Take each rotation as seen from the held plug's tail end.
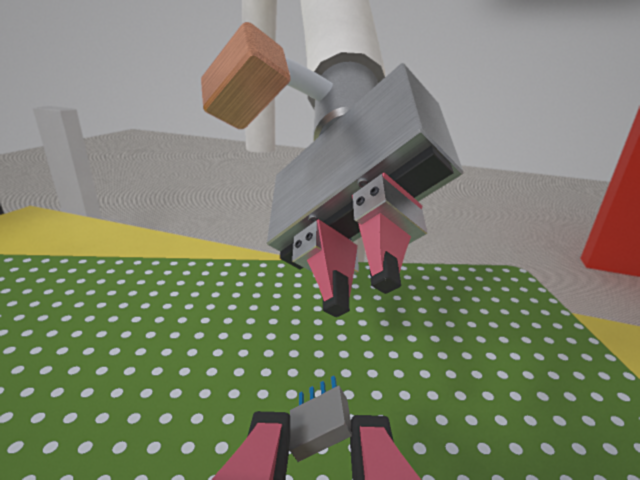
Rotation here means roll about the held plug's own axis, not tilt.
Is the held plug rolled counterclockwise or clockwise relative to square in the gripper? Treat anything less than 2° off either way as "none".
counterclockwise
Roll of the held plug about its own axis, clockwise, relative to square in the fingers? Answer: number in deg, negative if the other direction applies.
-30
